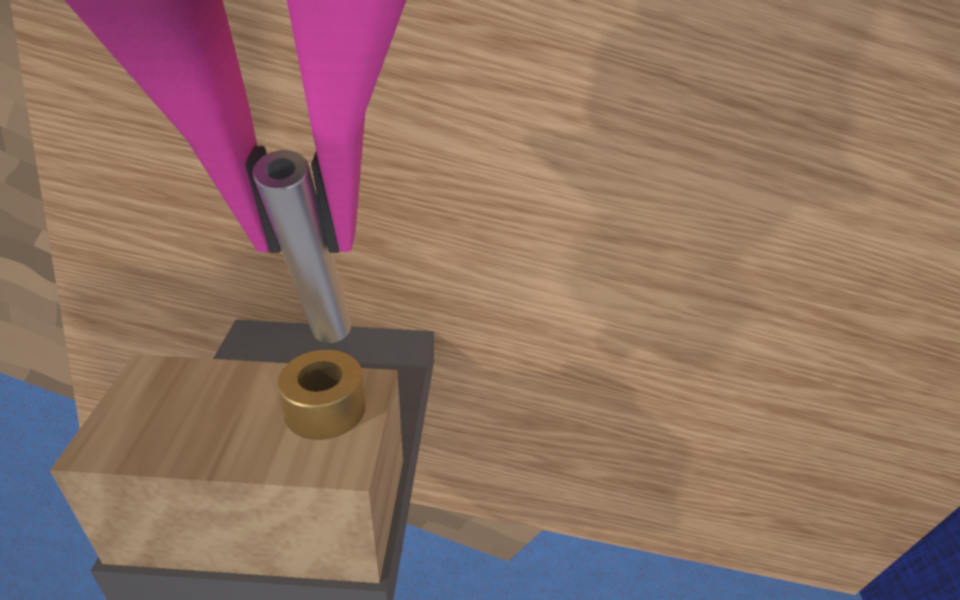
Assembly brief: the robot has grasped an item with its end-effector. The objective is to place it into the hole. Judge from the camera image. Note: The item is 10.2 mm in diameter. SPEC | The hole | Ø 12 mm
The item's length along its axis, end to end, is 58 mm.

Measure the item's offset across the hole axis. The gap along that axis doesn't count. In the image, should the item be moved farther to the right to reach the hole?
No
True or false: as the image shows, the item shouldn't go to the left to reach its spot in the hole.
False
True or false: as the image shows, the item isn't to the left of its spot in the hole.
True
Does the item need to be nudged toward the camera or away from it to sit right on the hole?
Toward it
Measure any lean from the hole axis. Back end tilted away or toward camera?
toward
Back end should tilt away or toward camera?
away
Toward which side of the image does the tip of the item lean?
Right
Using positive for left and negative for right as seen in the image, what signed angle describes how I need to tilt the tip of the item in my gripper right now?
5°
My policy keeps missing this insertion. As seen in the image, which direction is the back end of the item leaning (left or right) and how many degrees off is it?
Left, 5 degrees
